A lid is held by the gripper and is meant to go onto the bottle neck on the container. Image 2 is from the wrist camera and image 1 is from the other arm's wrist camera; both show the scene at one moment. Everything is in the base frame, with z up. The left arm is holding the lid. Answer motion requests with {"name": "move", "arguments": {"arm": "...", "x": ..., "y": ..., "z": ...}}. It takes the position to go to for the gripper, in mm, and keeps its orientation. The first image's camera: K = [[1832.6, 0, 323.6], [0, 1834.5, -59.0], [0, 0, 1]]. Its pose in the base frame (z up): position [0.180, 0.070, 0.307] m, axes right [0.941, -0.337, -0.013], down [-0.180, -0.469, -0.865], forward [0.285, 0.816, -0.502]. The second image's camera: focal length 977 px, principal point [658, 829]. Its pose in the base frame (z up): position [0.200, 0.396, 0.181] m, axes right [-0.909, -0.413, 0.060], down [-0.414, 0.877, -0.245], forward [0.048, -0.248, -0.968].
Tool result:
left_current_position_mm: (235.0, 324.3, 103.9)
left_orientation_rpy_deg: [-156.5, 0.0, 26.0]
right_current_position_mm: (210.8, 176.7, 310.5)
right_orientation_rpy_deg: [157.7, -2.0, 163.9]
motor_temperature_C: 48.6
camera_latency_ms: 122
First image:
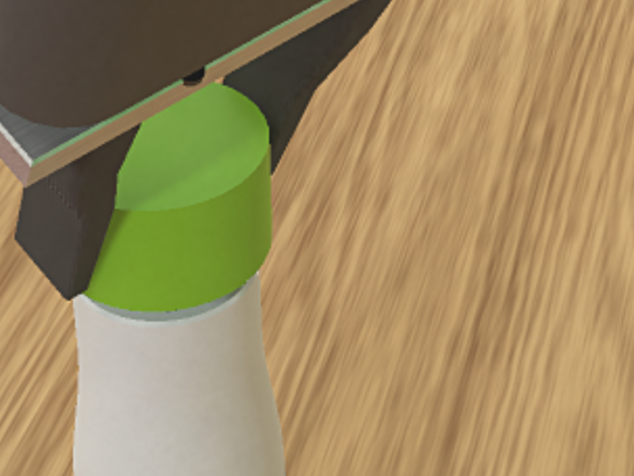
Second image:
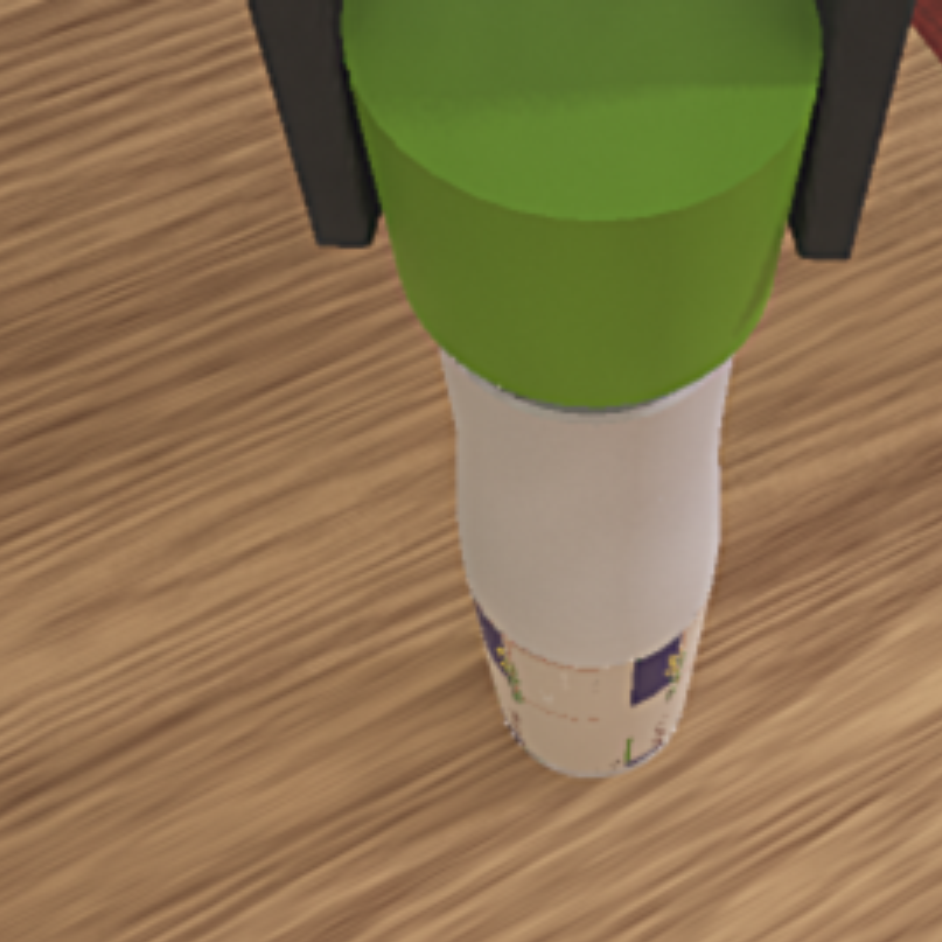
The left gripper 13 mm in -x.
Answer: {"name": "move", "arguments": {"arm": "left", "x": 222.0, "y": 324.3, "z": 103.9}}
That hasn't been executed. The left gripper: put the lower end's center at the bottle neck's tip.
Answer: {"name": "move", "arguments": {"arm": "left", "x": 235.1, "y": 324.5, "z": 99.0}}
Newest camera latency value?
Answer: 122 ms
